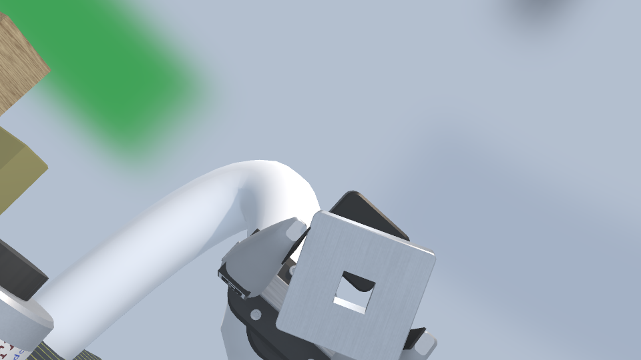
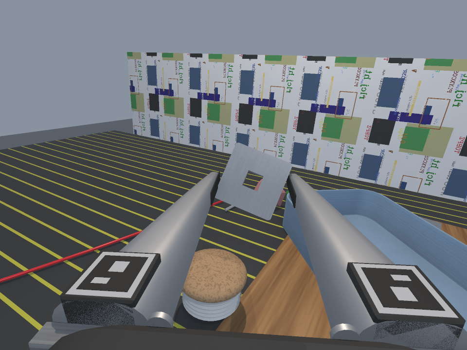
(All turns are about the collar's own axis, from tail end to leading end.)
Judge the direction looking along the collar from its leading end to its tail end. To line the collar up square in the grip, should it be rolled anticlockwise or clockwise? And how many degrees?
clockwise, 21°
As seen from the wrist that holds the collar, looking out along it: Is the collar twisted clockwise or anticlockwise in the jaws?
clockwise
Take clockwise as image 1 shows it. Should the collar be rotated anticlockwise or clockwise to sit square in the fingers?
clockwise
